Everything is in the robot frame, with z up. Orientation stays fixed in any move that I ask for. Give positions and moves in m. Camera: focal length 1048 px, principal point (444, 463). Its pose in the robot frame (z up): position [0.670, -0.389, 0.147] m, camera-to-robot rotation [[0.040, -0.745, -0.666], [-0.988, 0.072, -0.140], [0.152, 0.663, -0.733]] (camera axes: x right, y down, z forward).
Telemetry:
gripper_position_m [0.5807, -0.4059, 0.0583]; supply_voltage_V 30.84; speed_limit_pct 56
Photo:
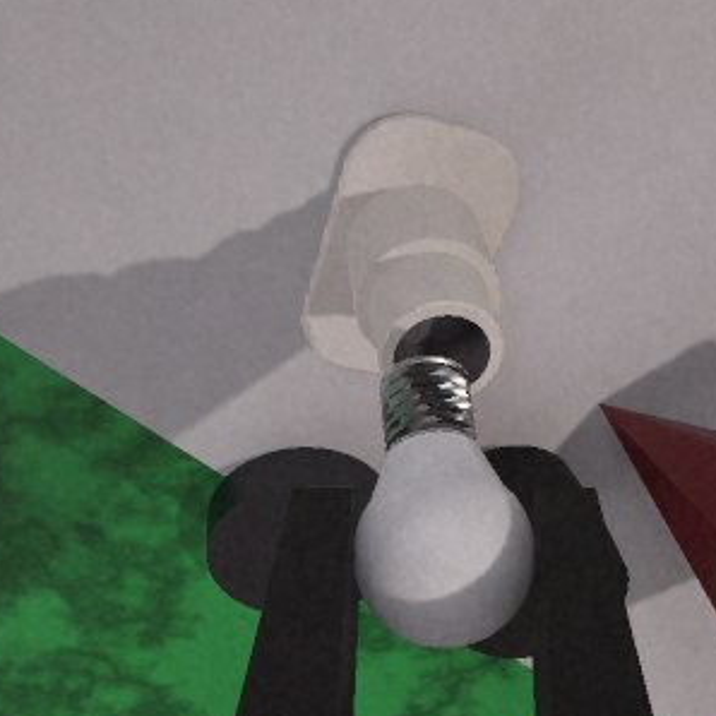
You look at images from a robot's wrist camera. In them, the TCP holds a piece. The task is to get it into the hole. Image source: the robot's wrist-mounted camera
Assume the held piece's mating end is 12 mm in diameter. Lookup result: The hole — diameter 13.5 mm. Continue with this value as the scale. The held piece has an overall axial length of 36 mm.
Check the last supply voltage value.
30.84 V
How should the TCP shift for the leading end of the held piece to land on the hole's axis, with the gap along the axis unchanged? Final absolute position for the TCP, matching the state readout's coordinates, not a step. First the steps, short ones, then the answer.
Now at [0.5807, -0.4059, 0.0583]
Move by [-0.0008, -0.0034, 0.0000]
x: 0.5807 - 0.0008 = 0.5799
y: -0.4059 - 0.0034 = -0.4093
z: 0.0583 + 0.0000 = 0.0583
Answer: [0.5799, -0.4093, 0.0583]
